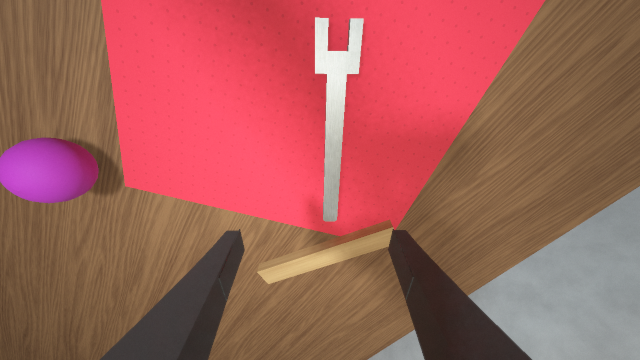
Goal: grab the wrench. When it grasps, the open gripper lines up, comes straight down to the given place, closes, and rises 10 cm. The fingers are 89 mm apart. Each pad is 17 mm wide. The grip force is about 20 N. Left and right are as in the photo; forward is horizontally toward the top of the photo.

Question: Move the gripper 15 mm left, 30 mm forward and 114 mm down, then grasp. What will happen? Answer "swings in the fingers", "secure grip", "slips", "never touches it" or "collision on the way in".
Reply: secure grip
